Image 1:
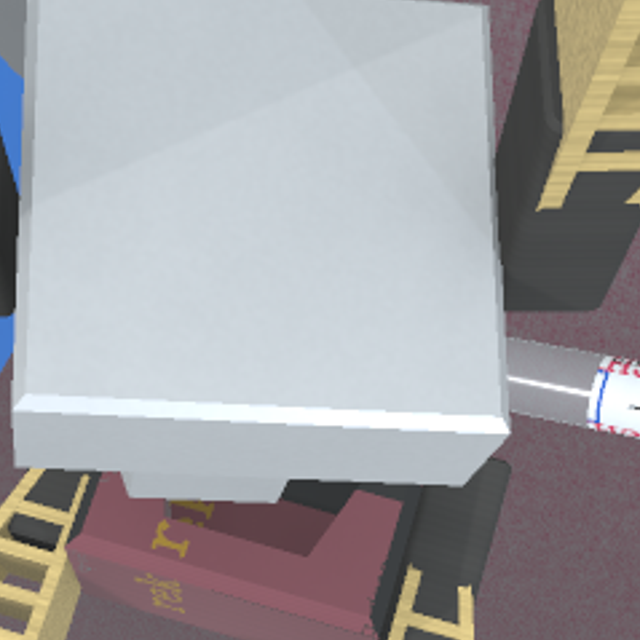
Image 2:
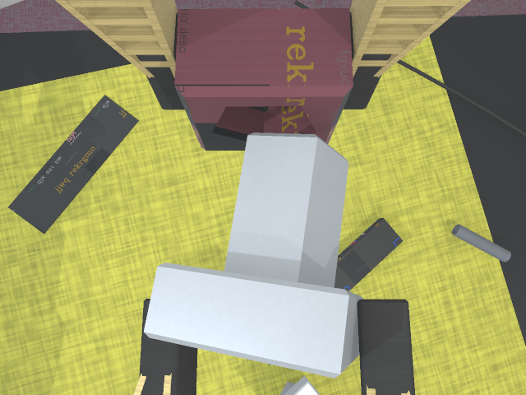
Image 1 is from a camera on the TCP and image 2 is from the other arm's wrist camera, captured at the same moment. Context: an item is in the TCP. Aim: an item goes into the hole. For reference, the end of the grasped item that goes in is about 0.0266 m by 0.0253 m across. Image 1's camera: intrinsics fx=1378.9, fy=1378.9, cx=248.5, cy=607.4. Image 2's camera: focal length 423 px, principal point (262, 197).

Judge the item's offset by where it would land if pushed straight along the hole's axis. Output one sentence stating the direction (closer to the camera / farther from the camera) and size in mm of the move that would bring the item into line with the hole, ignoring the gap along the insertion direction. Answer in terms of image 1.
Move it 2 mm closer to the camera.
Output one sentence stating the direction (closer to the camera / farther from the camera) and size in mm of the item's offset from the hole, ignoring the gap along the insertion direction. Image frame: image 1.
The item is 2 mm farther from the camera.
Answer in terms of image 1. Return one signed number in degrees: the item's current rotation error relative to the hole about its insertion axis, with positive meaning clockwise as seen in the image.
-17
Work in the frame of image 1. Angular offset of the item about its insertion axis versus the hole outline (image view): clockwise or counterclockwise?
counterclockwise
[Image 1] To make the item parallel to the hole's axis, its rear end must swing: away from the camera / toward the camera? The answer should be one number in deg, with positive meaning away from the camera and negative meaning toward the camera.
3
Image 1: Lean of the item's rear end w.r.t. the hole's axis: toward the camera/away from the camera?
toward
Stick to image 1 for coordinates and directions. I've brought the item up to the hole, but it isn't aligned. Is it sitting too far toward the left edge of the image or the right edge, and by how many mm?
The left edge, 7 mm
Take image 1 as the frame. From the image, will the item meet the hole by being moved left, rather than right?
No
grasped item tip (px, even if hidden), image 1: (202, 408)
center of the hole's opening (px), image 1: (265, 446)
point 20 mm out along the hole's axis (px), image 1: (266, 371)
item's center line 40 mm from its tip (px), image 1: (252, 236)
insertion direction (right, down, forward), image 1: [0.01, 0.28, 0.96]
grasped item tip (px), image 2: (293, 149)
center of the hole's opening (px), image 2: (264, 126)
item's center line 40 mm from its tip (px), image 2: (269, 312)
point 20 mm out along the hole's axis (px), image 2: (264, 203)
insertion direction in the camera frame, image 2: [0.00, -0.98, 0.22]
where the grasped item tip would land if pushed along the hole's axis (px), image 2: (293, 125)
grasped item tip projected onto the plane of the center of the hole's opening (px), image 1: (204, 430)
